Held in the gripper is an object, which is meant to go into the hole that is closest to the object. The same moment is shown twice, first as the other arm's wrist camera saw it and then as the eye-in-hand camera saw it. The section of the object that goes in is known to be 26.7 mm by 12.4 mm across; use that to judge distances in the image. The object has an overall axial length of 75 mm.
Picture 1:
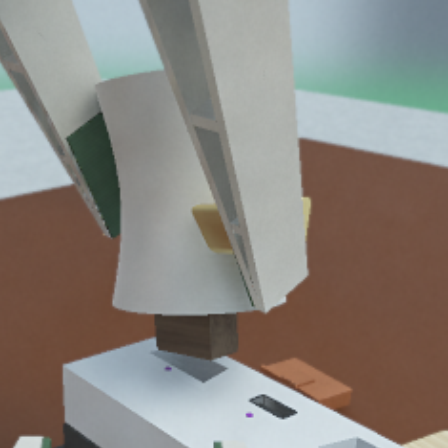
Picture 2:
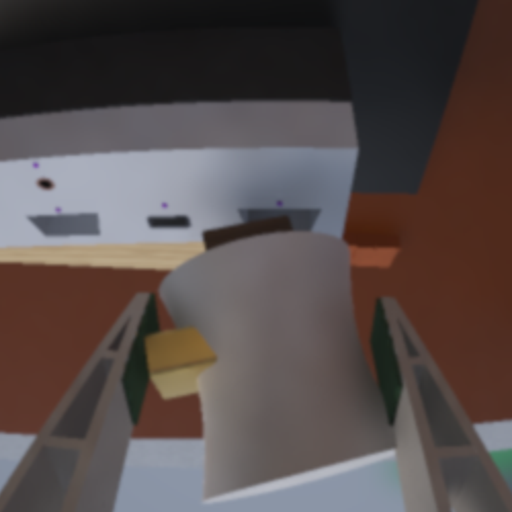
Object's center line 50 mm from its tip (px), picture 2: (286, 387)
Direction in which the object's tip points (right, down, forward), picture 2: [-0.25, -0.88, 0.39]
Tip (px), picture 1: (199, 351)
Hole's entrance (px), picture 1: (190, 361)

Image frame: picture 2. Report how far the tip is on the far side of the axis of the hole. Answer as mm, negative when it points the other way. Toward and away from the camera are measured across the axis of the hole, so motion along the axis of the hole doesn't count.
-5.9

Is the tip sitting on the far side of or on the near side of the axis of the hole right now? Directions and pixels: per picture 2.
Near side
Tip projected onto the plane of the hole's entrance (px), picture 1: (198, 379)
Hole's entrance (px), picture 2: (279, 220)

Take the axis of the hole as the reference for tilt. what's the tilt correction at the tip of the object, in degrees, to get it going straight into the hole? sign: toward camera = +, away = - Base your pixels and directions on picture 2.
-4°

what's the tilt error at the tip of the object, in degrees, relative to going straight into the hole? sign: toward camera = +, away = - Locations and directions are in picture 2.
+4°
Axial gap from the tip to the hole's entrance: 9.2 mm
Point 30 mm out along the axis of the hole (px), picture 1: (194, 269)

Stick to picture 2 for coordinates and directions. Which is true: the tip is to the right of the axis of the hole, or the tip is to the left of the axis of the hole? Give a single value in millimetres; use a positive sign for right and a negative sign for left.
-10.9
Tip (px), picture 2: (245, 232)
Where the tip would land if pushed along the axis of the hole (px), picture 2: (245, 209)
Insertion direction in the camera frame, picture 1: [-0.02, 0.86, 0.50]
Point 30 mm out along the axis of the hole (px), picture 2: (280, 301)
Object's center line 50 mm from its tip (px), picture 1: (189, 175)

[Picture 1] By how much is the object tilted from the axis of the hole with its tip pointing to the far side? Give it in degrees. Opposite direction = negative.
-13

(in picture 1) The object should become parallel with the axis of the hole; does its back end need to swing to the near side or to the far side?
Near side
